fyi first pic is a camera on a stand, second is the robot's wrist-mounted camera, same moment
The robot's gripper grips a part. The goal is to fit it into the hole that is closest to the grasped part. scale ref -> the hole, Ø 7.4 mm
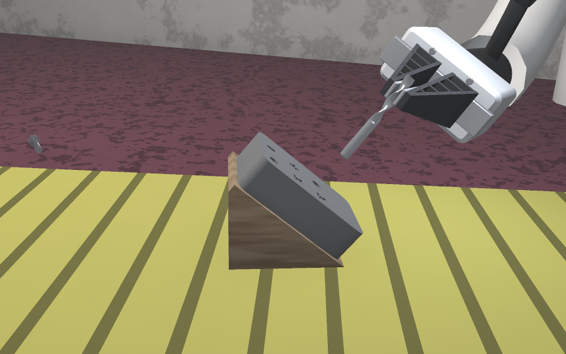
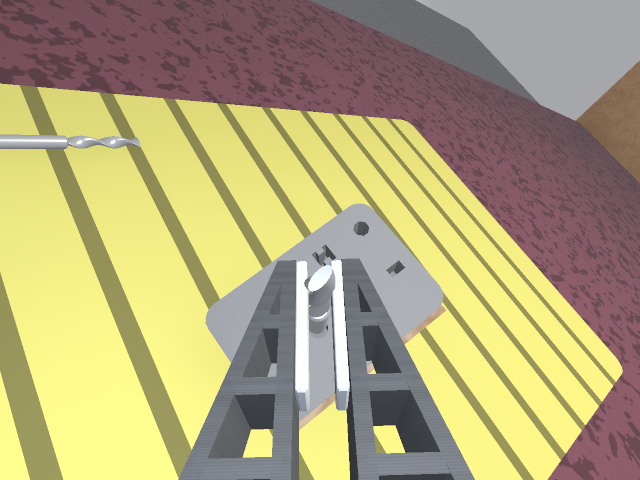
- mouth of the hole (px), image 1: (316, 184)
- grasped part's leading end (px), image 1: (343, 156)
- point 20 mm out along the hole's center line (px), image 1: (338, 161)
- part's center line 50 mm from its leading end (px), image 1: (396, 95)
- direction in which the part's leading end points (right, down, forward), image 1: [-0.63, 0.75, 0.19]
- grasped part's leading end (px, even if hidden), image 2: (316, 324)
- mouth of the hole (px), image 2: (318, 328)
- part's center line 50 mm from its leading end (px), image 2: (319, 293)
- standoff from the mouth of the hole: 24.3 mm
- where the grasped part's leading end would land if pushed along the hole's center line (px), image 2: (318, 334)
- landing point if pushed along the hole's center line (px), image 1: (317, 184)

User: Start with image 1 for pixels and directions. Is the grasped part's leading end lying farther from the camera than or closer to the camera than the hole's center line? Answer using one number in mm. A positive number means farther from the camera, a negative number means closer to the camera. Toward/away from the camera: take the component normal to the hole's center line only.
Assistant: 2.0

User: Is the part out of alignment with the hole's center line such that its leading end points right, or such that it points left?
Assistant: right

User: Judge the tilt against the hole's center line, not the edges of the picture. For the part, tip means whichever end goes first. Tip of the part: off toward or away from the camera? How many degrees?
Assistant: Toward, 2°

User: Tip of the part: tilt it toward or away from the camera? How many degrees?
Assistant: Away, 2°

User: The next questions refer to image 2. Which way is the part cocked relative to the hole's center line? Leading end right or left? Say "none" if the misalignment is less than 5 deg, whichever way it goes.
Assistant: none

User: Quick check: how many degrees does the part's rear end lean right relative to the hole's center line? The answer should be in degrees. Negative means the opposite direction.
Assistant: 2
